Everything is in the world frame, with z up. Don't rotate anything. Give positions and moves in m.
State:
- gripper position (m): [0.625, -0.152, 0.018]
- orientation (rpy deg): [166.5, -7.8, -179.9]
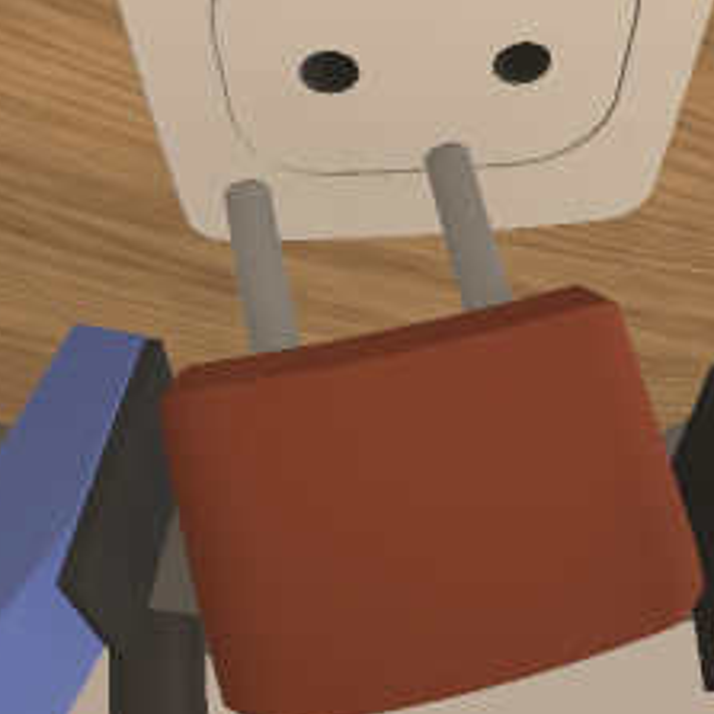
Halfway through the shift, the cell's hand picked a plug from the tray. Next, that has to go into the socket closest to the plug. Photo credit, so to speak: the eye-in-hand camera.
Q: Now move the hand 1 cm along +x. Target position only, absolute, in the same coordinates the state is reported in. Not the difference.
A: [0.635, -0.152, 0.018]
